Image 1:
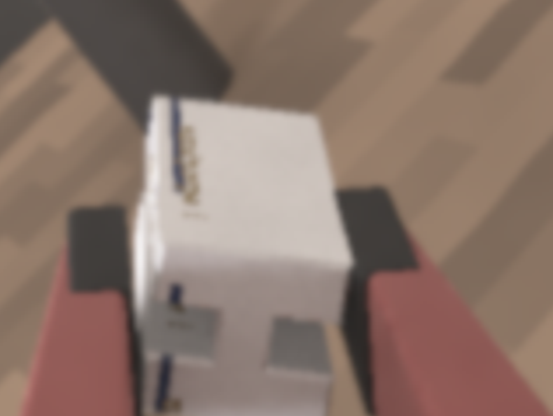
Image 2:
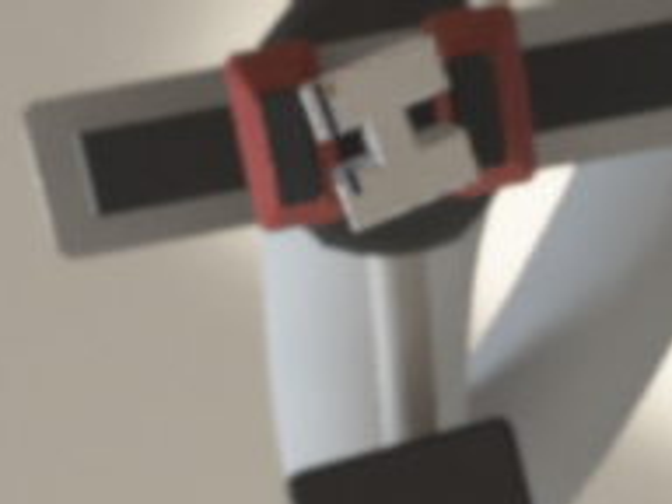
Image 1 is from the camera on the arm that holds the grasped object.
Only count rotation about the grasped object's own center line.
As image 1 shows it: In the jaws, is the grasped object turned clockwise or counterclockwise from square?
Clockwise

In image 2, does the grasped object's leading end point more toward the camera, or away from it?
Toward
